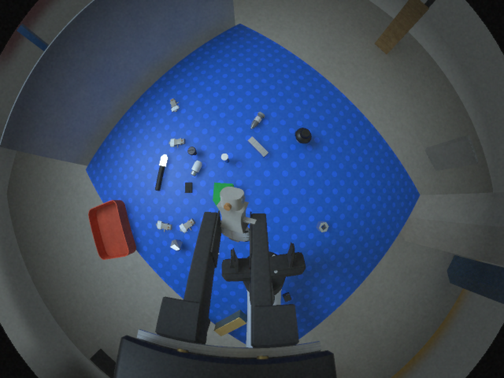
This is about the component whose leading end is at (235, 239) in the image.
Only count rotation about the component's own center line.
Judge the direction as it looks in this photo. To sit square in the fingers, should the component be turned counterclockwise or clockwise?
Counterclockwise
